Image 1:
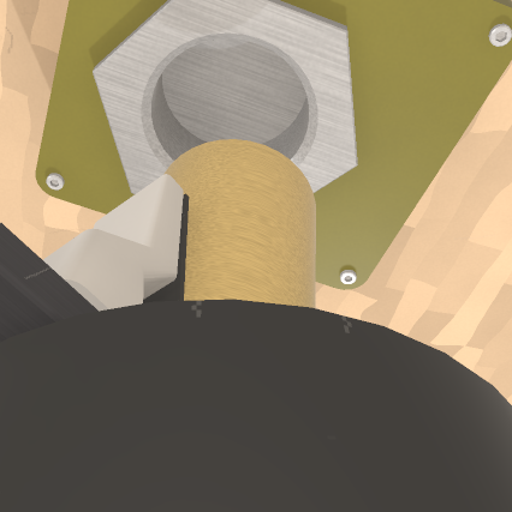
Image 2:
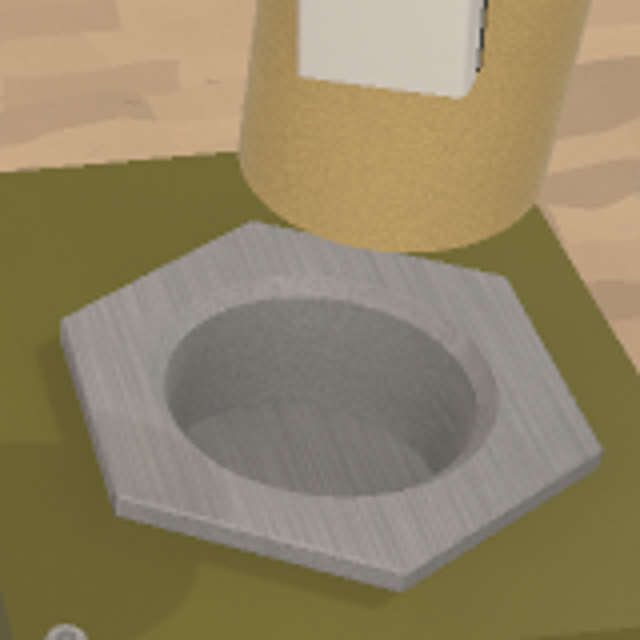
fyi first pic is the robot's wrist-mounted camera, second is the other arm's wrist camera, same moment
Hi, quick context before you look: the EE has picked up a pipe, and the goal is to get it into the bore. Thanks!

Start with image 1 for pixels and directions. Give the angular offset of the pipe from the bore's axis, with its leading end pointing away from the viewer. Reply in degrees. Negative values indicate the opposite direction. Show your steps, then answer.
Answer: Leading end at (234, 212)
20 mm back along its center line: (224, 270)
If it were straight, that would be at (227, 273)
The difference has a component of 3.2 px toward the viewer
At about 4.1 px/mm, that's 3.2 / 4.1 = 0.8 mm
Its tail end leans asin(0.8 / 20) = 2° that way, so its leading end points away from the viewer
Answer: 2
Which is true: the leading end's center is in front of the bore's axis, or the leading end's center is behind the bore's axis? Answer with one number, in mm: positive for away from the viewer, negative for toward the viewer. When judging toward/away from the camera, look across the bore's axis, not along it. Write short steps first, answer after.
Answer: Image 1: leading end at (234, 212), bore at (228, 120)
Image 2: leading end at (389, 156), bore at (321, 379)
Let g be the gap along the axis, d the offset away from image 1's camera, and s the offset to the right in image 1
s ≈ 4.0 mm
In image 1 it looks 18.3 mm out along the axis: 0.47 g + 0.88 d - 0.02 s = 18.3
In image 2 it looks 25.8 mm out along the axis: 0.77 g + 0.37 d + 0.51 s = 25.8
Solving: g = 28.0 mm, d = 5.9 mm
Answer: 5.9
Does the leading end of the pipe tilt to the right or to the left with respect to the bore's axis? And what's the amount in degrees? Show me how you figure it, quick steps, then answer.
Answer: Leading end at (234, 212)
20 mm back along its center line: (224, 270)
If it were straight, that would be at (227, 273)
The difference has a component of 3.8 px to the left
At about 5.35 px/mm, that's 3.8 / 5.35 = 0.7 mm
Its tail end leans asin(0.7 / 20) = 2° that way, so its leading end points to the right
Answer: Right, 2 deg
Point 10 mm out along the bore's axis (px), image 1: (225, 142)
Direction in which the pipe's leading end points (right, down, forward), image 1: [0.12, -0.62, 0.78]
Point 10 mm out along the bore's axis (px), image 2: (334, 314)
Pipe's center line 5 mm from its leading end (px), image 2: (397, 119)
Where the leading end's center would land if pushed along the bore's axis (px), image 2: (349, 348)
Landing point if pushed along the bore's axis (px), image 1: (242, 145)
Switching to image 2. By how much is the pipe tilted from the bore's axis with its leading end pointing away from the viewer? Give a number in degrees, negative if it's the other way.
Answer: 3
